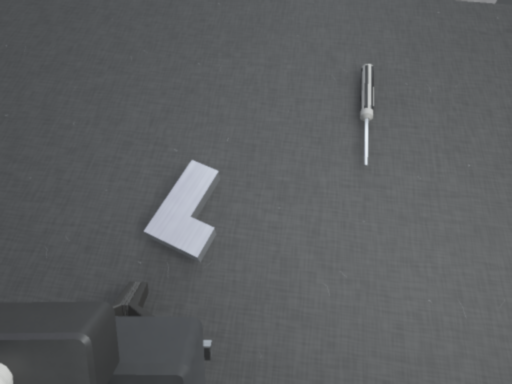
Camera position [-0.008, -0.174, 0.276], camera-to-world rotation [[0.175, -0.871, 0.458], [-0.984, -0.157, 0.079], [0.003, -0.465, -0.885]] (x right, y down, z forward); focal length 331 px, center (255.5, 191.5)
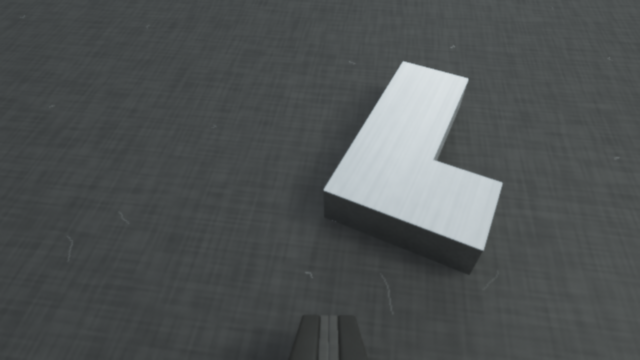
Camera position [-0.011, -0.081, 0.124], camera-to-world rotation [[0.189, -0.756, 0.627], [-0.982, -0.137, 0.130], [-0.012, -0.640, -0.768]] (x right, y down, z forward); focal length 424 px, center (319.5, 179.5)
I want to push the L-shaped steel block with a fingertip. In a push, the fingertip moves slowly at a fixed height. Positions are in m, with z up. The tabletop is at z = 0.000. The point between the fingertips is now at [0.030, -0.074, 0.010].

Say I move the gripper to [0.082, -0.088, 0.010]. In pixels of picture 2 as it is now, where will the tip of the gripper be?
[394, 190]

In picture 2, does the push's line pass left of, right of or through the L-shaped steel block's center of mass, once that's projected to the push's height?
Through it

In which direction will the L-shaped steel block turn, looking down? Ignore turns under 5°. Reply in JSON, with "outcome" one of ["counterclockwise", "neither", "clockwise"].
{"outcome": "neither"}
